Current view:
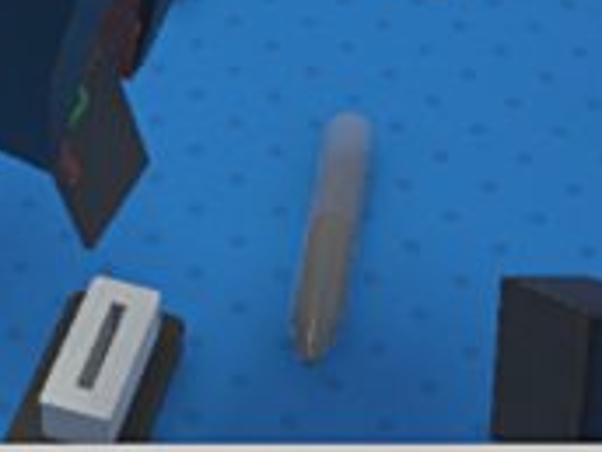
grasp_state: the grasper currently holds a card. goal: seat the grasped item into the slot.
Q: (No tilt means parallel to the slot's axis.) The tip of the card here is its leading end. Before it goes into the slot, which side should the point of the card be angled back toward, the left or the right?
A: It should be angled back toward the left.

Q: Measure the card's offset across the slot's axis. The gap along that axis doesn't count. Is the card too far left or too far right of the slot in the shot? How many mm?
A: Right, 3.4 mm

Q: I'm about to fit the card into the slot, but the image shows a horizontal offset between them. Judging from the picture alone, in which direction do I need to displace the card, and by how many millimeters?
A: Left, 3.4 mm.

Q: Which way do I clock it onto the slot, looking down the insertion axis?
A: Counterclockwise

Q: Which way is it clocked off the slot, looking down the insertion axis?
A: Clockwise
